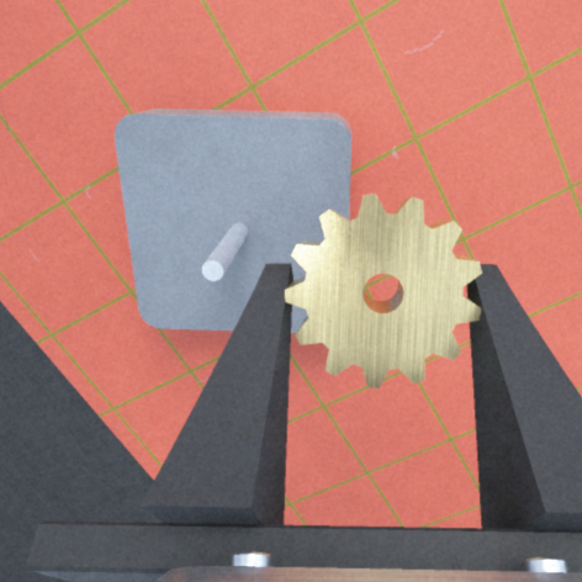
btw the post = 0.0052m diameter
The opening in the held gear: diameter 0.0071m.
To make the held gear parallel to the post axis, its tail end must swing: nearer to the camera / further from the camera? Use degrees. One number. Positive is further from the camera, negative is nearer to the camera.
14

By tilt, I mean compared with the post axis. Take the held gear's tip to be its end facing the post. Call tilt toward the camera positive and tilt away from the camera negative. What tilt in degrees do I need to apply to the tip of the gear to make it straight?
+14°

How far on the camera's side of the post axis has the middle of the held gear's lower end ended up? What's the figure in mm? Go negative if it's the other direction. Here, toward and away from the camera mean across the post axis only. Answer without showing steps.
17.1

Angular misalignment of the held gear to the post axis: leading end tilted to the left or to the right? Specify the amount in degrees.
right, 5°

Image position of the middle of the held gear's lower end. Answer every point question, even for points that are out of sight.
(380, 283)

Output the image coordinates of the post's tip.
(212, 270)

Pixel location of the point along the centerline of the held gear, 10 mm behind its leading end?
(382, 290)

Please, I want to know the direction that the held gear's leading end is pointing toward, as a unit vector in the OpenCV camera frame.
[0.04, -0.15, 0.99]

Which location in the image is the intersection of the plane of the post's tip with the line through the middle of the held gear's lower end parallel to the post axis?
(376, 250)
